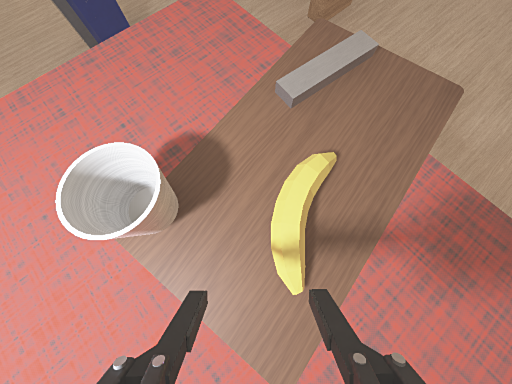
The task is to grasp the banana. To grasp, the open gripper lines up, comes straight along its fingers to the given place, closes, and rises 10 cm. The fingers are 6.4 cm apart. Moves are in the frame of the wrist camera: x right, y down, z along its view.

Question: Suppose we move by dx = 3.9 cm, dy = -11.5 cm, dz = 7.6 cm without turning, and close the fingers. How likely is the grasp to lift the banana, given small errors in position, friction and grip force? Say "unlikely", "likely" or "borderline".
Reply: unlikely

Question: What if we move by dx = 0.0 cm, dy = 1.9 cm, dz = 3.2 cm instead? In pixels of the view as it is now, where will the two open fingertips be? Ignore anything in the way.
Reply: (217, 301) and (298, 300)

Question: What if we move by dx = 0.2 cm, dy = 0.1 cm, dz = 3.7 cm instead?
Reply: (221, 275) and (299, 274)

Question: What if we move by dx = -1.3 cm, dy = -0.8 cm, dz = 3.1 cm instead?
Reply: (200, 267) and (282, 266)

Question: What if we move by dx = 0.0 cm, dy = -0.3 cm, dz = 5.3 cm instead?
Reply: (221, 263) and (293, 262)

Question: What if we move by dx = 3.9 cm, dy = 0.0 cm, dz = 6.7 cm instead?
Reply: (264, 261) and (331, 260)

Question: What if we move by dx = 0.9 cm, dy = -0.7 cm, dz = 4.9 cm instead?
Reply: (231, 260) and (304, 259)

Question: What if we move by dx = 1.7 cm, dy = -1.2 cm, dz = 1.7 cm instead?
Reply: (236, 268) and (325, 267)

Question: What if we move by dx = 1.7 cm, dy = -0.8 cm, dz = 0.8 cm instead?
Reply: (235, 278) and (330, 277)
